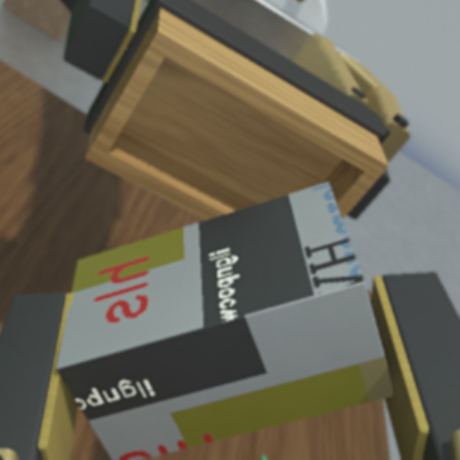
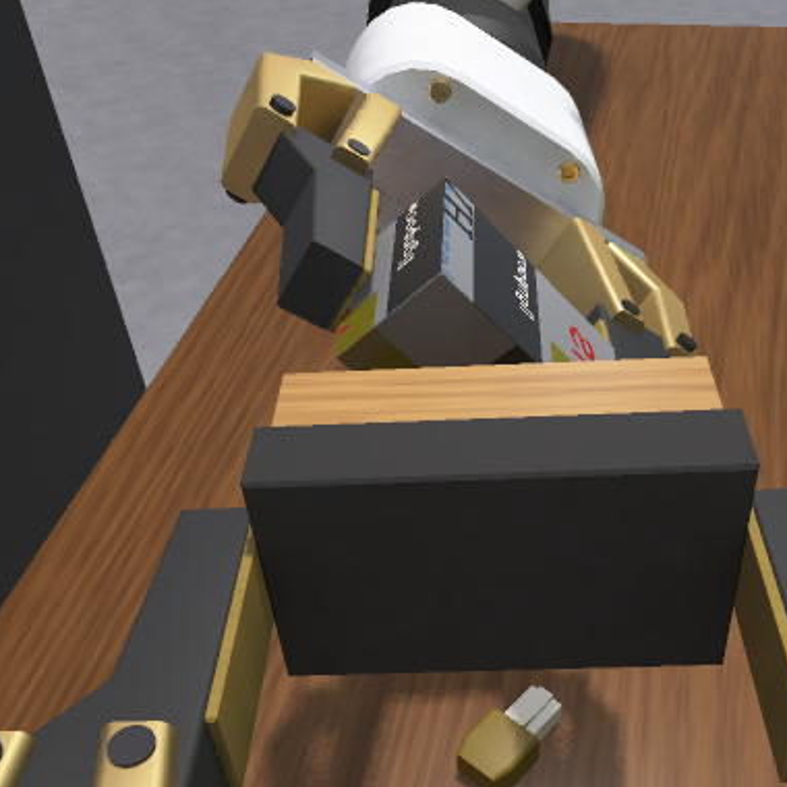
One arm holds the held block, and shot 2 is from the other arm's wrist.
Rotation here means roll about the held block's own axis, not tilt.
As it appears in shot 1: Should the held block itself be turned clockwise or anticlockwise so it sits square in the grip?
clockwise
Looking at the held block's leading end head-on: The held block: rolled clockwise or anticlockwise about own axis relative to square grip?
clockwise
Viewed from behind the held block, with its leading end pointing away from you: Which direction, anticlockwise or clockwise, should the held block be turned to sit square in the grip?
clockwise
